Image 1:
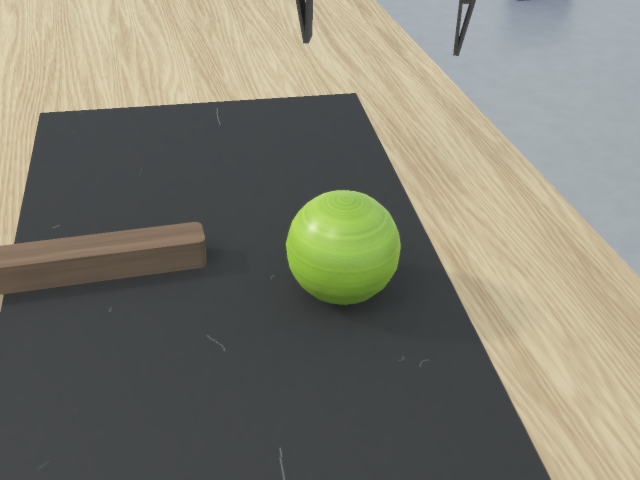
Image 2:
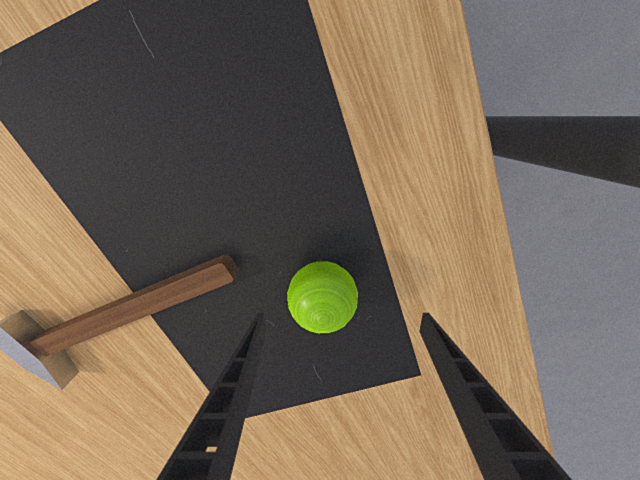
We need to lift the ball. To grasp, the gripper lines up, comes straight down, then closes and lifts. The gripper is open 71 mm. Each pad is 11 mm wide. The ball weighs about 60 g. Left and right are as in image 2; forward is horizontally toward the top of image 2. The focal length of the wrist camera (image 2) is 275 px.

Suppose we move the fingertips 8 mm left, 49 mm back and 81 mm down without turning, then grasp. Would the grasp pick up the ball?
Yes.
